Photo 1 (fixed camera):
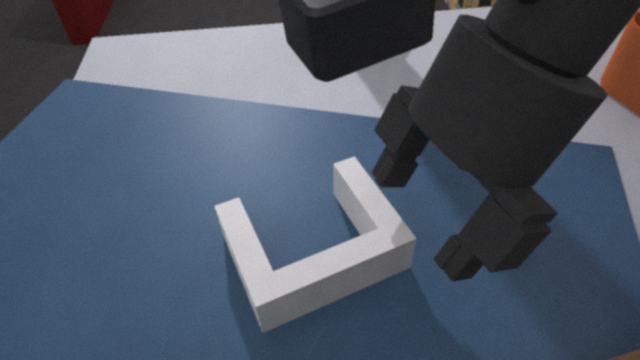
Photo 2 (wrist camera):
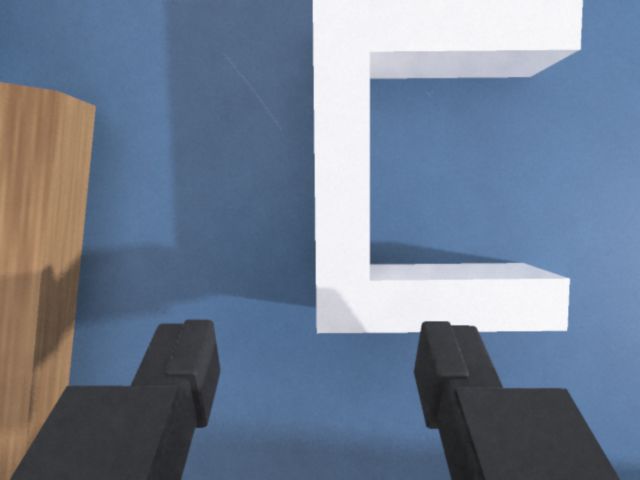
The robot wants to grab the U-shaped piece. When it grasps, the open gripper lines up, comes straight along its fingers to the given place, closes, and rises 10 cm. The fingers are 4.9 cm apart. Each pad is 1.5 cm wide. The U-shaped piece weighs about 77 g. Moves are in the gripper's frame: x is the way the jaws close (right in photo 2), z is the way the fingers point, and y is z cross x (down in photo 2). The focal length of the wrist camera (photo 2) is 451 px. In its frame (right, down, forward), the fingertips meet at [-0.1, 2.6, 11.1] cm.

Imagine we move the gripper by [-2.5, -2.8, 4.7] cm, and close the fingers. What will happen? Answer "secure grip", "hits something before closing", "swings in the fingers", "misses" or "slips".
hits something before closing

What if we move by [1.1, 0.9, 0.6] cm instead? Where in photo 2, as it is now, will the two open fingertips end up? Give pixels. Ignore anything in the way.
[267, 355] and [450, 356]

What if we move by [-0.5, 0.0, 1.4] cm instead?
[210, 310] and [390, 311]
